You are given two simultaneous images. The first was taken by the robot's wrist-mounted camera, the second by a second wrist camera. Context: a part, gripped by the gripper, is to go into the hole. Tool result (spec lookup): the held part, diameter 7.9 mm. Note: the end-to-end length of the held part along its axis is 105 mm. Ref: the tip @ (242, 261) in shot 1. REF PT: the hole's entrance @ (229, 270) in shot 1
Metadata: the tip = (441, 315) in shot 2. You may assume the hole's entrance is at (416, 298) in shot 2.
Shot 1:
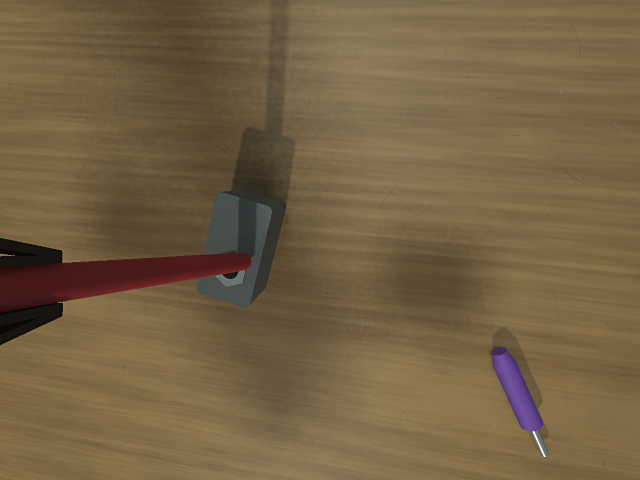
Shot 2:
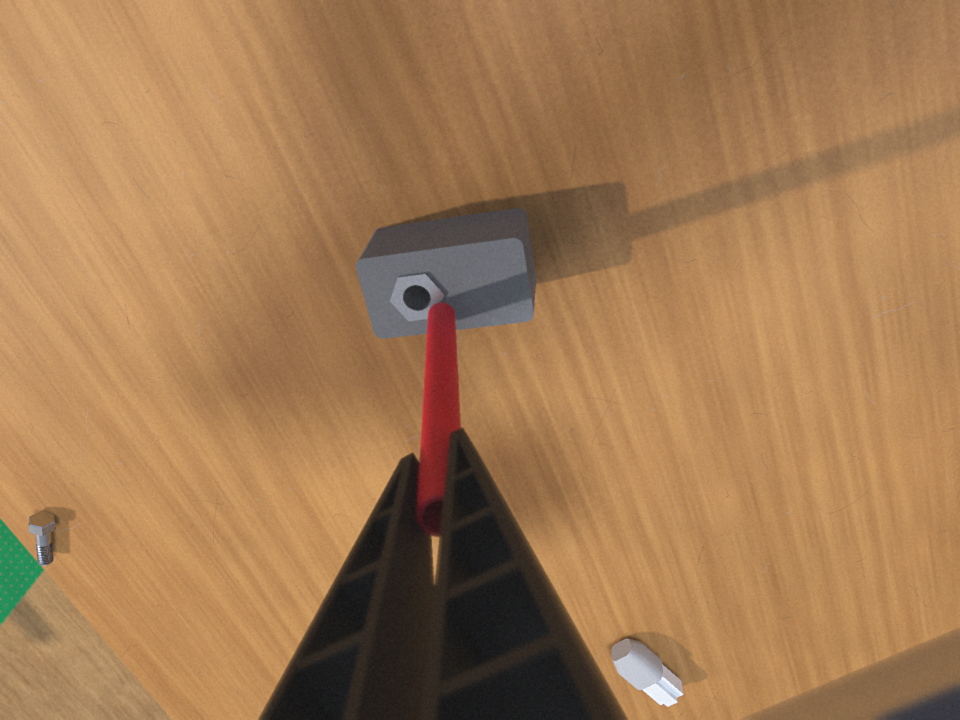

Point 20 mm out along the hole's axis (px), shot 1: (209, 283)
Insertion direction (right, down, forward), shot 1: [0.15, -0.18, 0.97]
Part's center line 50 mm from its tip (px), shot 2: (441, 383)
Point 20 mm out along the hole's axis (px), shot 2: (404, 330)
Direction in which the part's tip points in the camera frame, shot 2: [-0.03, -0.37, 0.93]
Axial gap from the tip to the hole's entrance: 1.8 mm
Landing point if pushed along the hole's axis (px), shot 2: (442, 312)
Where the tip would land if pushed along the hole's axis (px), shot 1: (244, 260)
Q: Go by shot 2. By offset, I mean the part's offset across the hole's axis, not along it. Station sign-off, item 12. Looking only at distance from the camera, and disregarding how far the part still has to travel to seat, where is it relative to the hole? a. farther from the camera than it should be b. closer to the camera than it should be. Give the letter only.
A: a
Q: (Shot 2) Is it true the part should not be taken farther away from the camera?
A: Yes
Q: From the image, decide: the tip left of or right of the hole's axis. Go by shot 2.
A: Right
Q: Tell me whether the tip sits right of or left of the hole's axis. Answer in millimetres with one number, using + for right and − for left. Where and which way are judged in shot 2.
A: 8.3
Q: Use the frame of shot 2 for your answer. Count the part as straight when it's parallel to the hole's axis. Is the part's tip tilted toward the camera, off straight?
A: No.
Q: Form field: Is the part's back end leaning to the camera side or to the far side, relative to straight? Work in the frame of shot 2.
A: The back end leans 11° to the camera side.
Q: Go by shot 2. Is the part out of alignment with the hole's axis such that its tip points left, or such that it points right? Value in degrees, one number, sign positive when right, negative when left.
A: -5
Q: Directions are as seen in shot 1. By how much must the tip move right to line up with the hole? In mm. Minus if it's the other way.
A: -7.0
